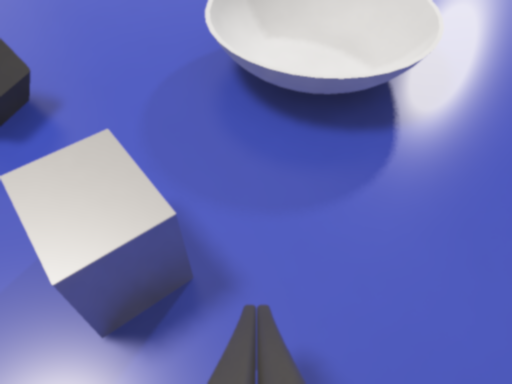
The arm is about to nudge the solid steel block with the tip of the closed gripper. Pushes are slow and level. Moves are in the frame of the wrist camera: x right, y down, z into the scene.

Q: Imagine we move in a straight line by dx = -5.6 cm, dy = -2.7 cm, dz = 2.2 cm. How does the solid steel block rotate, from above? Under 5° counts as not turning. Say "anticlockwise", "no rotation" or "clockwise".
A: no rotation
